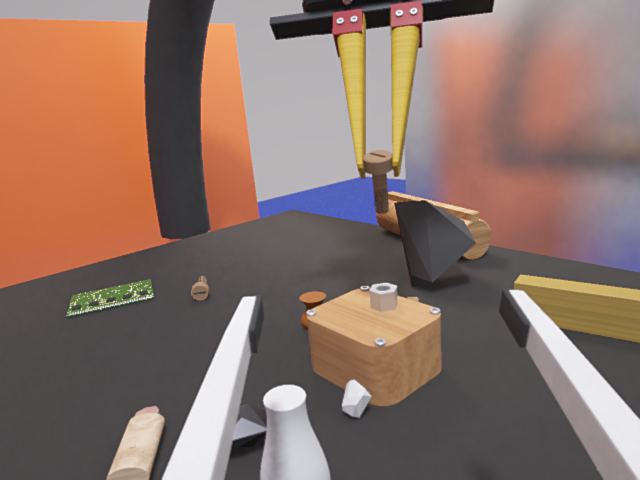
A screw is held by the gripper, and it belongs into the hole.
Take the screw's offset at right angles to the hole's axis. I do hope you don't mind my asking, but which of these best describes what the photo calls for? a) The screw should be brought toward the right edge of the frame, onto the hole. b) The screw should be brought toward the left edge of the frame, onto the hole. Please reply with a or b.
b
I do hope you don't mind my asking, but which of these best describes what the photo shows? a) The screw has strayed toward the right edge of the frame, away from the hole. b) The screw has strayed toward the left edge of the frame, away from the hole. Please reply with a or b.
a
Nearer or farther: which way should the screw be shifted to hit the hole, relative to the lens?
Farther
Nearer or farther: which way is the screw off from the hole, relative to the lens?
Nearer
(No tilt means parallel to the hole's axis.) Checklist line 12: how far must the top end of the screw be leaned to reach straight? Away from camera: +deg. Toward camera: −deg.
15.6°
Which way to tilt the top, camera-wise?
Away from the camera.
